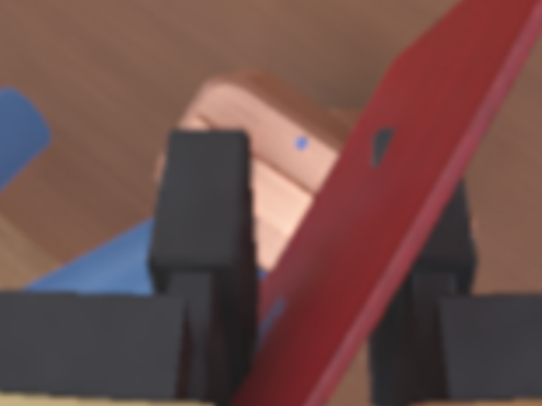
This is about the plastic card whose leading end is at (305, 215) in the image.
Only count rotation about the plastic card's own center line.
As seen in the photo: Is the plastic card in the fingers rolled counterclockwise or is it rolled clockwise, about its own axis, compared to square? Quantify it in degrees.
31° clockwise
